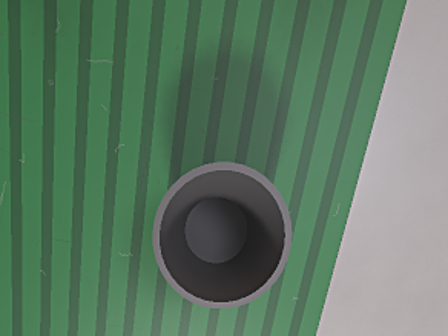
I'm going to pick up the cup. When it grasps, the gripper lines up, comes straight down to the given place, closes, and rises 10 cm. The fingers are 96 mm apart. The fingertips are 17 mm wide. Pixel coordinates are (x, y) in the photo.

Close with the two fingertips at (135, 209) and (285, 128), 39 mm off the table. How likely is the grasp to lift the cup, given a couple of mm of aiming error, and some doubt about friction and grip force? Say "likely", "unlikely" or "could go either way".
unlikely
